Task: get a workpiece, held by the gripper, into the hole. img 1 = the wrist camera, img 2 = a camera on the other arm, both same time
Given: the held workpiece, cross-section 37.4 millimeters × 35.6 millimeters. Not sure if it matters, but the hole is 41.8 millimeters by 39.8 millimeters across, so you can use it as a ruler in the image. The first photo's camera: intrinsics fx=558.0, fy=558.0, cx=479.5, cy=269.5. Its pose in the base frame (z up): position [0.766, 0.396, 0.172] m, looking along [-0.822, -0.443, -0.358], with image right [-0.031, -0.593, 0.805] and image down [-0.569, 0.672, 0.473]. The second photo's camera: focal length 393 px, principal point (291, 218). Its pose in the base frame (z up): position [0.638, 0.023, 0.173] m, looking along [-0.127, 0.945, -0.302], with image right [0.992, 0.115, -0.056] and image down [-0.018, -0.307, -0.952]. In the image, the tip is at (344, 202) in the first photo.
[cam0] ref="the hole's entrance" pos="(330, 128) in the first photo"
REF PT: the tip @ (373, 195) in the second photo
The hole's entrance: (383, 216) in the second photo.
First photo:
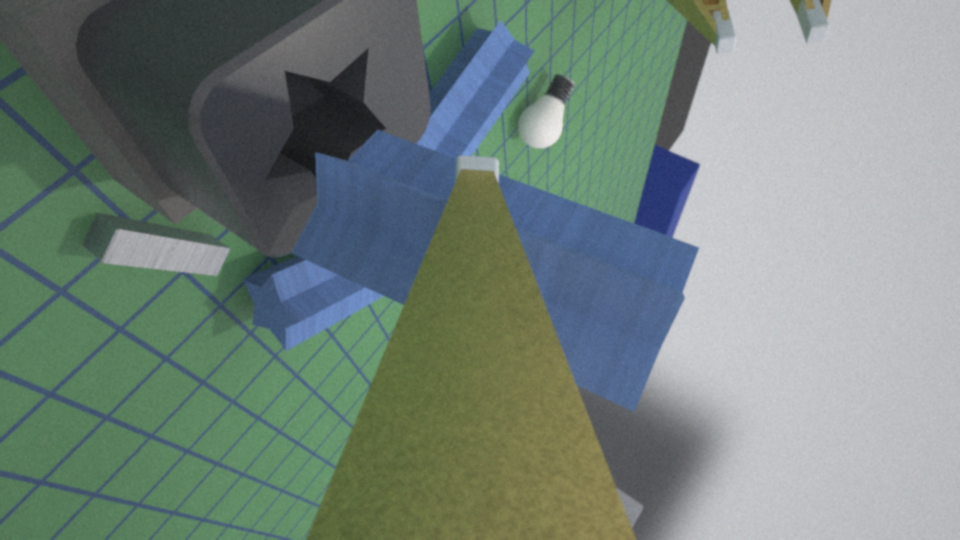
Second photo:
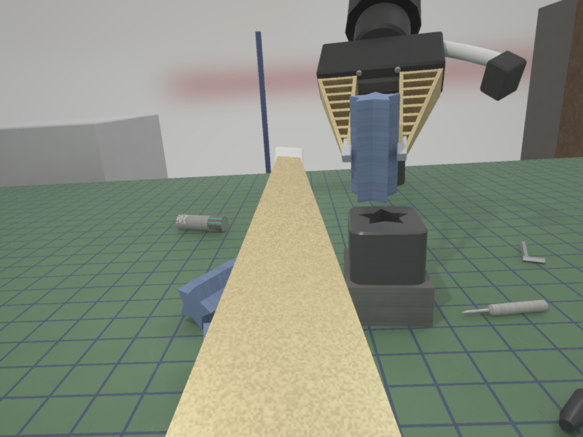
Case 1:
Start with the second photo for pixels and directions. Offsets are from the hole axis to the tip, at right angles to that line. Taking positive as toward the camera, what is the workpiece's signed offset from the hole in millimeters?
-11.6 mm
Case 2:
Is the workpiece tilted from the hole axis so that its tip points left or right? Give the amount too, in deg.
0.0°
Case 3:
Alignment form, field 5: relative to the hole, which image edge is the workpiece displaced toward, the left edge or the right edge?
Left edge
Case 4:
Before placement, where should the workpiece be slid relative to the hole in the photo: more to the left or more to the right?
It should be slid more to the right.
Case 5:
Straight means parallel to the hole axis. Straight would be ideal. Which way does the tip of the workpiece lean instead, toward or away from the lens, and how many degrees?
Away from the lens, 8.7°
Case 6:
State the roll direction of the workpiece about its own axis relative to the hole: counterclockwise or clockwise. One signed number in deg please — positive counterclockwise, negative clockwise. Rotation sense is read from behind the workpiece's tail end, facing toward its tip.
-8.3
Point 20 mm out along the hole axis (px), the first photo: (390, 159)
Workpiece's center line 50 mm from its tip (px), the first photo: (530, 280)
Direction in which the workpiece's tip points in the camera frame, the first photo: [-0.89, -0.37, 0.28]
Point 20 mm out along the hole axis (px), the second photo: (384, 192)
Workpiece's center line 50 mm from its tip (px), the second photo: (373, 136)
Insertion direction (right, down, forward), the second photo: [0.06, 0.95, 0.30]
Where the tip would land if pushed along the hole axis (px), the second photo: (373, 212)
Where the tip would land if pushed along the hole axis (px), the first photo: (303, 177)
